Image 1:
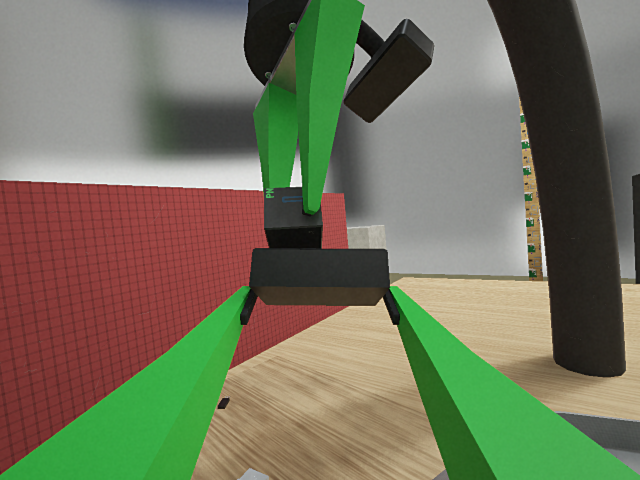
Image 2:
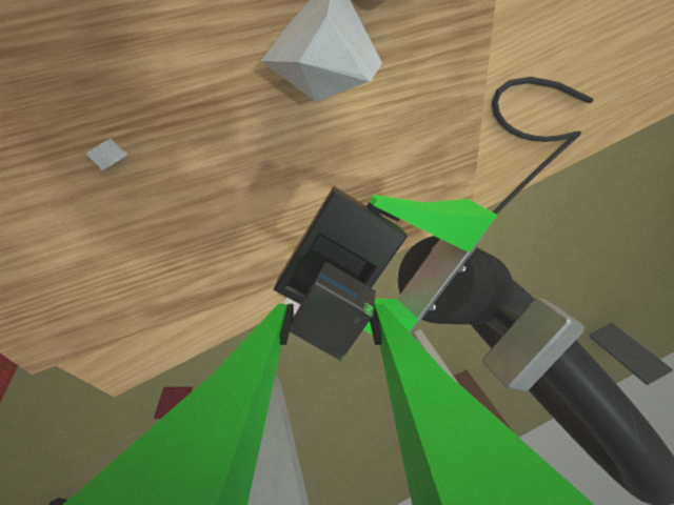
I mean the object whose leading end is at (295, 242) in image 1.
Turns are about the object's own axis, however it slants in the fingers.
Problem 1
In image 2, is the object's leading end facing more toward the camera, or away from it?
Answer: Away
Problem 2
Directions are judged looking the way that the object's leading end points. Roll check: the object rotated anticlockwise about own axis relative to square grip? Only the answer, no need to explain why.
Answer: No
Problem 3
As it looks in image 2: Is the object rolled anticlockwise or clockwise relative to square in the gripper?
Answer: Clockwise
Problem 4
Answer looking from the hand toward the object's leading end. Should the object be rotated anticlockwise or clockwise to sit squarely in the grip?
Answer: Anticlockwise
